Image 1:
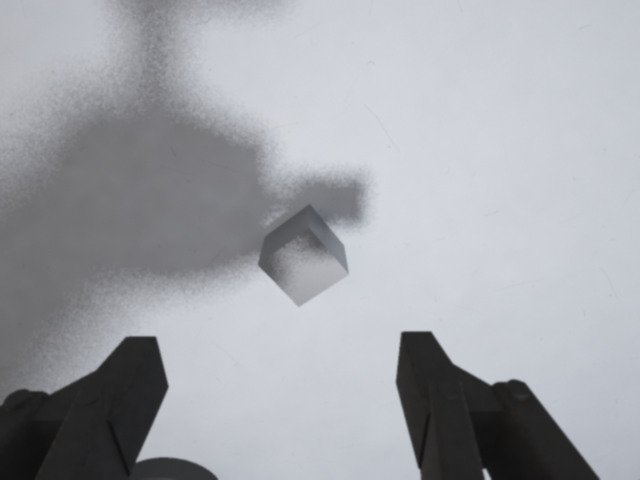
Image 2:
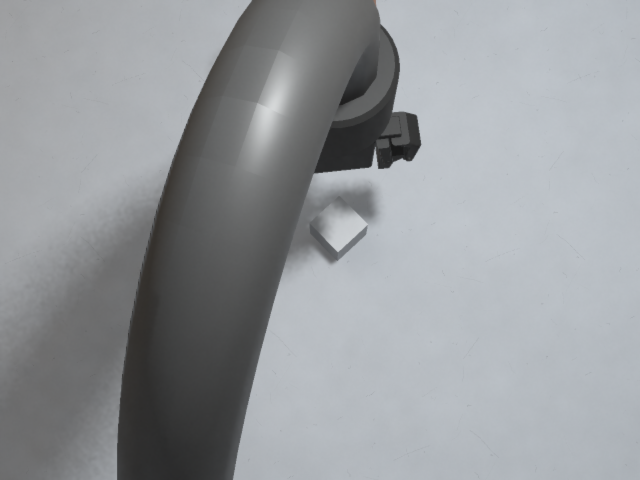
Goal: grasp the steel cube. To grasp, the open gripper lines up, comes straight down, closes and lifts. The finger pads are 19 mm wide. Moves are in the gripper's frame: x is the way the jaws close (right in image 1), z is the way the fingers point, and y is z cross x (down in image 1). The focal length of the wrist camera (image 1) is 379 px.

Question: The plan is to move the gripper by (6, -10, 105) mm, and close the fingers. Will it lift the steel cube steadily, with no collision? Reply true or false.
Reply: false
